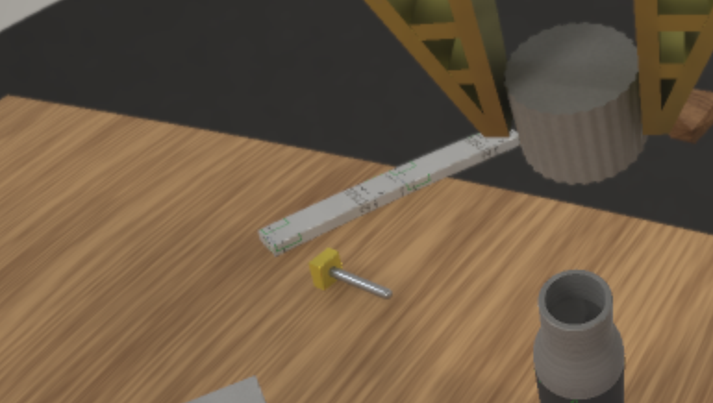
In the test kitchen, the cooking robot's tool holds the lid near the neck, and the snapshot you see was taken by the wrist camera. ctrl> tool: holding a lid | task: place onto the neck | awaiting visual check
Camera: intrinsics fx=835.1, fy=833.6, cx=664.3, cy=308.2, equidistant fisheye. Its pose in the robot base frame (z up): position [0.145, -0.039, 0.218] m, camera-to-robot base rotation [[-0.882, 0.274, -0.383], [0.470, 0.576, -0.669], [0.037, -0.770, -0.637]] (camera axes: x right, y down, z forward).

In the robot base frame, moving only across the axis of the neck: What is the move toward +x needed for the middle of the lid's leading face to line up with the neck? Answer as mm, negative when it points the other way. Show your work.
Move to the right ≈ -3.3 mm, along [-0.93, 0.37, 0.01]
Move away from the viewer ≈ 2.5 mm, along [-0.35, -0.89, 0.29]
x: -3.3 × -0.93 + 2.5 × -0.35 = 2.2 mm
Final answer: 2.2
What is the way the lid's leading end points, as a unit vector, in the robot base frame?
[-0.23, -0.25, -0.94]
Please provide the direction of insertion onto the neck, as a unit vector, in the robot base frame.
[-0.12, -0.26, -0.96]
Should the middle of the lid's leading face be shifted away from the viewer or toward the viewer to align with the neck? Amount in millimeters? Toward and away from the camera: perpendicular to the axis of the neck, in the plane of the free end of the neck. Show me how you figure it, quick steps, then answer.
Leading end at [584, 136], neck at [575, 298]
Gap along the axis ≈ 55.9 mm
Pushed straight on, it lands at [589, 306]
Its miss has a component of 8.6 px toward the viewer
Scale that way ≈ 3.5 px/mm
Offset = 8.6 / 3.5 = 2.5 mm
Final answer: away, 2.5 mm
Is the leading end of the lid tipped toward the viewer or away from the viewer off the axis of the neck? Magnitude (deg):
away, 2°
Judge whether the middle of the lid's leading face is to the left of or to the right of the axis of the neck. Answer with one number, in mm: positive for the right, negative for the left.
3.3
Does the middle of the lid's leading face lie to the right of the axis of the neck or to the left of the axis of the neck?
right
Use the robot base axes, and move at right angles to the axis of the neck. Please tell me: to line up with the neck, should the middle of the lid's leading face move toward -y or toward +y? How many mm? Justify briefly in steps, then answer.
Move to the right ≈ -3.3 mm, along [-0.93, 0.37, 0.01]
Move away from the viewer ≈ 2.5 mm, along [-0.35, -0.89, 0.29]
y: -3.3 × 0.37 + 2.5 × -0.89 = -3.4 mm
Final answer: -y, 3.4 mm
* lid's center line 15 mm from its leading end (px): [573, 76]
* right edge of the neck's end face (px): [612, 296]
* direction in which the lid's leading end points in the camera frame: [0.05, 0.51, 0.86]
